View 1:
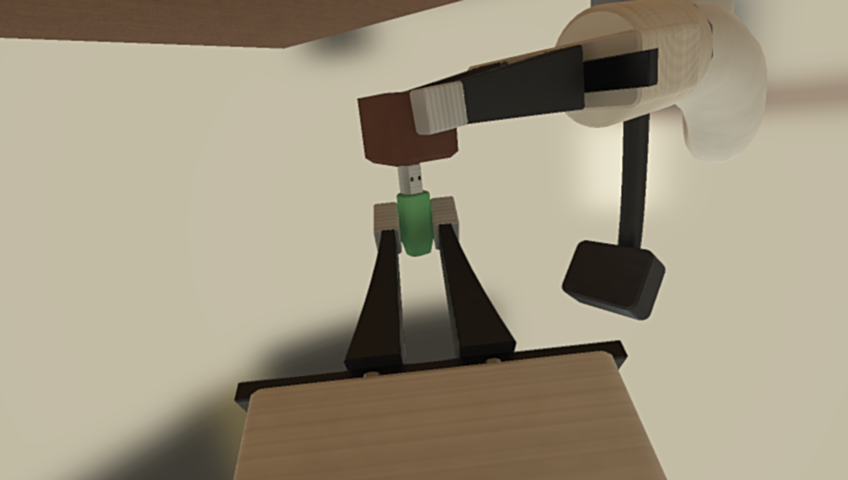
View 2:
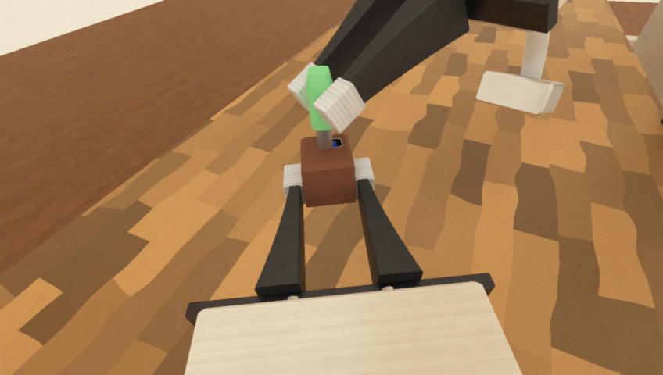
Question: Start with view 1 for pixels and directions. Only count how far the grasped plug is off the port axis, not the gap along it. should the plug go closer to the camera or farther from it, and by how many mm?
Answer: closer to the camera, 5.7 mm
